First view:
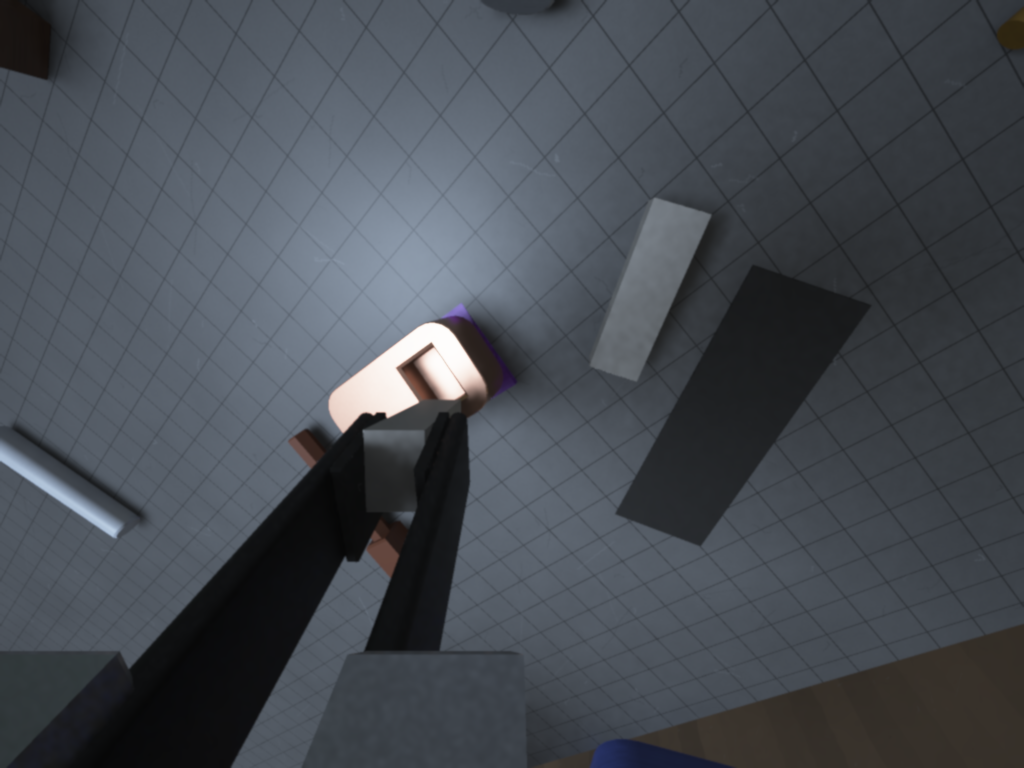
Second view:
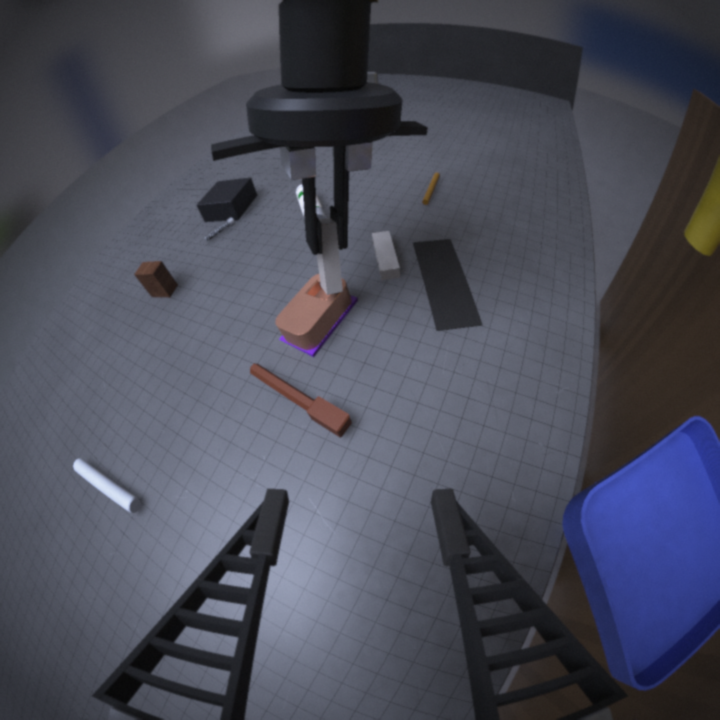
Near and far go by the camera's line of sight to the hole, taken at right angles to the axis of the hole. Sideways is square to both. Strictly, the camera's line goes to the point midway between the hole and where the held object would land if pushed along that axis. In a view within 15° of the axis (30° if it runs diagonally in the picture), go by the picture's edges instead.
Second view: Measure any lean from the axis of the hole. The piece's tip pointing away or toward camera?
toward
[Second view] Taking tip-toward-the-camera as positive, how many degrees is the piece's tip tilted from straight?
13.2 degrees
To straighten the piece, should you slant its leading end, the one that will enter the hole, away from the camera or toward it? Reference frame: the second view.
away
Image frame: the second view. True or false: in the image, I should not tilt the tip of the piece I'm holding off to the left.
True
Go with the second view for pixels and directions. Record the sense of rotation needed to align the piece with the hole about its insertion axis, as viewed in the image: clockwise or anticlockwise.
anticlockwise
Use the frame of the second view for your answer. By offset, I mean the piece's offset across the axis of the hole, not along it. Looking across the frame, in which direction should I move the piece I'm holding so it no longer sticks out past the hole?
To the left.
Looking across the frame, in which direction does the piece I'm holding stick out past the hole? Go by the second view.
To the right.
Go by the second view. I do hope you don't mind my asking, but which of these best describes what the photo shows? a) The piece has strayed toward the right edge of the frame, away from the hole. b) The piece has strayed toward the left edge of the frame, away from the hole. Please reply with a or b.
a
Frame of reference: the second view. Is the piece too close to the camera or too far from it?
Too close
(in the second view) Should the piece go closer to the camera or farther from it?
Farther
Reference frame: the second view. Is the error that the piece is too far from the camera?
No
